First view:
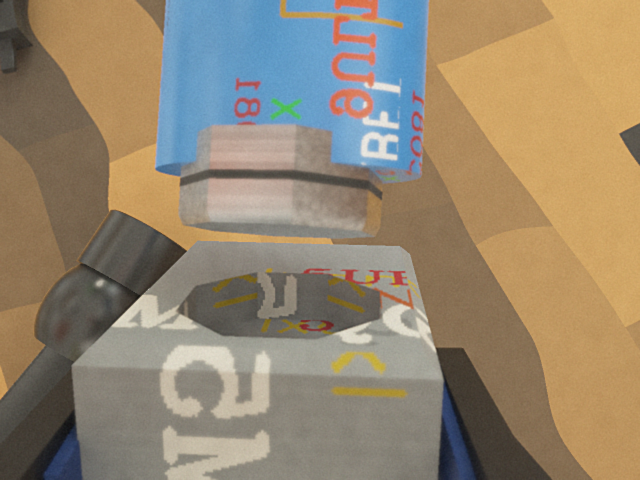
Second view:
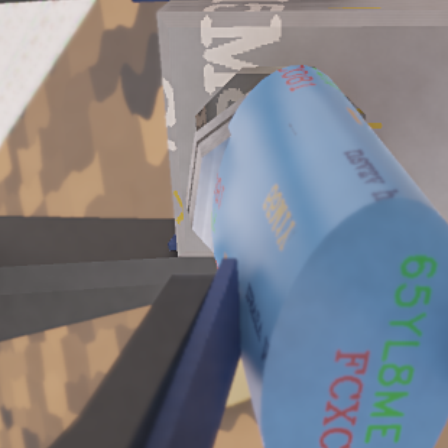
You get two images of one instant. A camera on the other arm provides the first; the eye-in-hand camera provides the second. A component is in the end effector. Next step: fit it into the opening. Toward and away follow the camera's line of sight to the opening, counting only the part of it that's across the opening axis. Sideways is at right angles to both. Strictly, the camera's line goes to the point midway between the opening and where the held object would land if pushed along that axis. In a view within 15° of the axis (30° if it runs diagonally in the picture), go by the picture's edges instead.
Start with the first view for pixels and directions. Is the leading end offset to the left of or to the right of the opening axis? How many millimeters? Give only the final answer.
left, 0.2 mm
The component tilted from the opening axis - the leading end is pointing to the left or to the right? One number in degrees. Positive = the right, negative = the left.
-3
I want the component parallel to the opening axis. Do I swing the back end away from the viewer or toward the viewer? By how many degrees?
toward, 17 degrees
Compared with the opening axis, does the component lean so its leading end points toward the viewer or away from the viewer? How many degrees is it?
toward, 17 degrees
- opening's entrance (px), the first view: (282, 300)
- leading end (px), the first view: (280, 231)
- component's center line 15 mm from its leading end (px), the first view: (288, 95)
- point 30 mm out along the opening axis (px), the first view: (282, 18)
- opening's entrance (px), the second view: (282, 148)
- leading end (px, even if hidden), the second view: (274, 169)
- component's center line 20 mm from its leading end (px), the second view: (307, 241)
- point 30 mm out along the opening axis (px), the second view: (245, 251)
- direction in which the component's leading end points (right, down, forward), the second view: [-0.27, -0.33, 0.91]
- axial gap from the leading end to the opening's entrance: 8.0 mm
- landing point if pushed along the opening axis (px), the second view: (282, 147)
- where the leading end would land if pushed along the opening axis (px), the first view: (280, 300)
